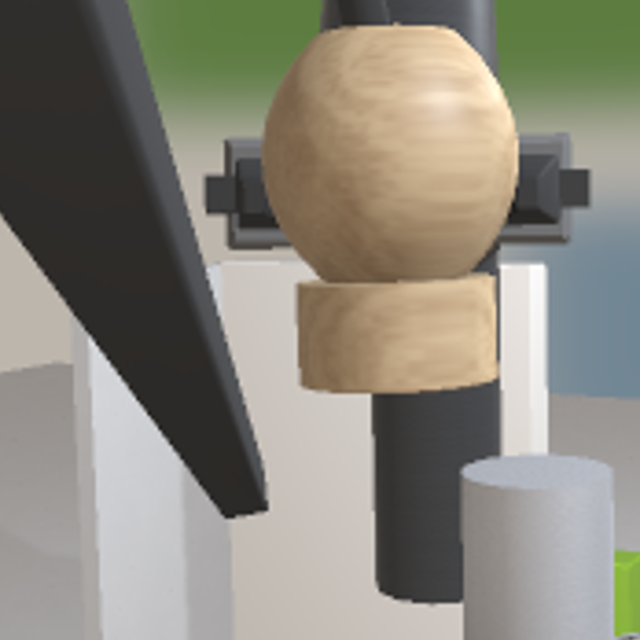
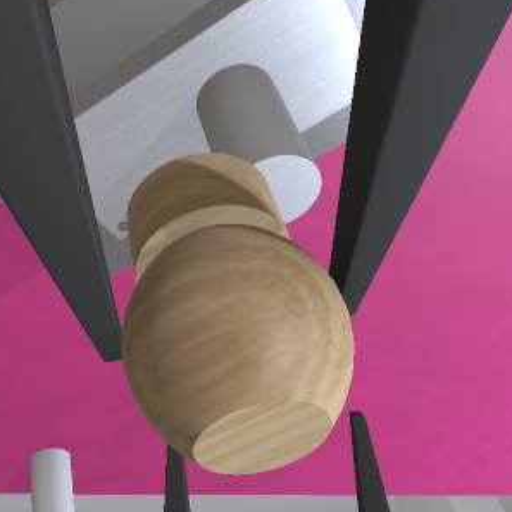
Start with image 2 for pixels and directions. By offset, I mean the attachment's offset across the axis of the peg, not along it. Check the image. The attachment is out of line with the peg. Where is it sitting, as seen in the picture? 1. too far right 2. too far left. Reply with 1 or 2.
2

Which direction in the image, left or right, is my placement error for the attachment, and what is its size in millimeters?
Left, 19.8 mm

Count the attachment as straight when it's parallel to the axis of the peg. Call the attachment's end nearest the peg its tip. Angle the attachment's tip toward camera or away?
toward

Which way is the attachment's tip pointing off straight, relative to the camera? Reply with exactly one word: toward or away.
away

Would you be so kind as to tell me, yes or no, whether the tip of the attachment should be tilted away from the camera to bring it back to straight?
No

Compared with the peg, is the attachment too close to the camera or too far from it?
Too close

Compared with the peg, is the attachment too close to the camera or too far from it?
Too close

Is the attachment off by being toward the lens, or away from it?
Toward the lens, 17.2 mm.
